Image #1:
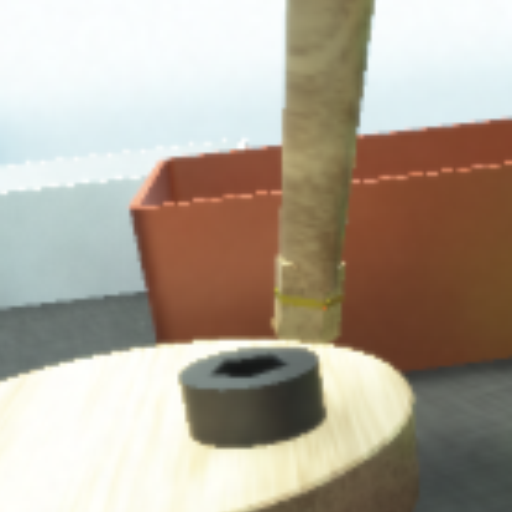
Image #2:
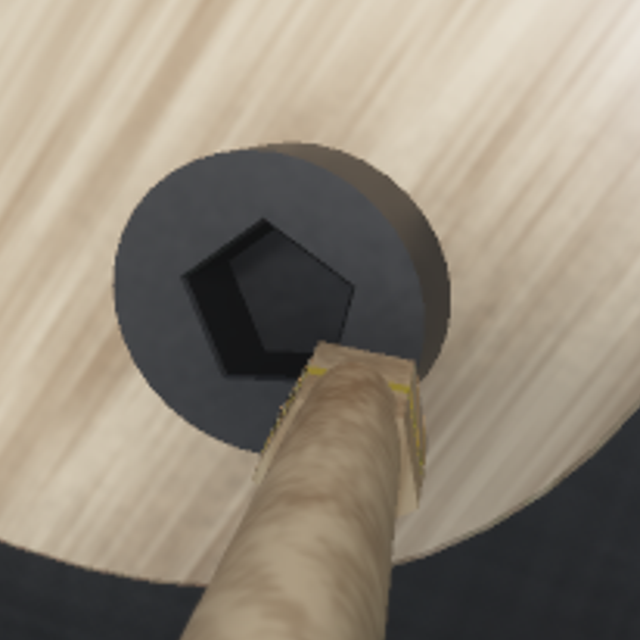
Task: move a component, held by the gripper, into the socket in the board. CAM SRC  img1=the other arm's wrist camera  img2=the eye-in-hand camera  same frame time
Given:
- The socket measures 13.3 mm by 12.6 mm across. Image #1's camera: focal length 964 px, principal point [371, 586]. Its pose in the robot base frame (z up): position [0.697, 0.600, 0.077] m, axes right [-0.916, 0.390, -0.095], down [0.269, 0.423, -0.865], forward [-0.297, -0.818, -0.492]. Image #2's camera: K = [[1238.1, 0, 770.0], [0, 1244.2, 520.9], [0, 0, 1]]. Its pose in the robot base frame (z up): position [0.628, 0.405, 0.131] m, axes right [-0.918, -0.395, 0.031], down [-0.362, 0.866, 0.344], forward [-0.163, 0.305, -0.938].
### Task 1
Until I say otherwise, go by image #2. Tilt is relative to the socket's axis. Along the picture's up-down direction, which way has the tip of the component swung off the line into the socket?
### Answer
Upward

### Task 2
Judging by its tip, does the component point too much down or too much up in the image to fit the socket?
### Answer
up

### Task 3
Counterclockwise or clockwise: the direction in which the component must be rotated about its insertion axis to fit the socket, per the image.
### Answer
clockwise

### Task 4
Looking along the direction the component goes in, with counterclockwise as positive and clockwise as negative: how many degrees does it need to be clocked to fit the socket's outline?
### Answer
-23°

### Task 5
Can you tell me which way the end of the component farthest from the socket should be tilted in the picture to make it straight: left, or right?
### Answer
Left

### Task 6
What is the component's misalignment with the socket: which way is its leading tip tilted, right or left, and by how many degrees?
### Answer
Left, 9 degrees

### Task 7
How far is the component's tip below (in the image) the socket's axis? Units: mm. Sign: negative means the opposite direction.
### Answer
7.1
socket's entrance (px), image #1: [248, 365]
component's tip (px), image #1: [304, 336]
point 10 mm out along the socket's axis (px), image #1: [239, 308]
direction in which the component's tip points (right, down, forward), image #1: [-0.11, 0.87, 0.48]
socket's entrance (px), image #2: [270, 309]
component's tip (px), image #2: [358, 405]
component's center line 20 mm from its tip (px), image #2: [326, 520]
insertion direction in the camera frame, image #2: [-0.03, -0.34, 0.94]
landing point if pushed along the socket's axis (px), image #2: [372, 393]
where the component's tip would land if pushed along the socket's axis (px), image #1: [307, 359]
